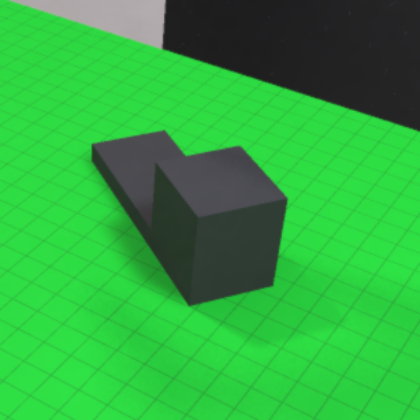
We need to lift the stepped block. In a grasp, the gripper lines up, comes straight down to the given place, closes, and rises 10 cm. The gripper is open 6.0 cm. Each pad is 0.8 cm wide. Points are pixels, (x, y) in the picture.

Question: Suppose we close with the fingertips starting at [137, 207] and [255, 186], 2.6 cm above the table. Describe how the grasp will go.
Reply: It's held firmly, and lifts cleanly.
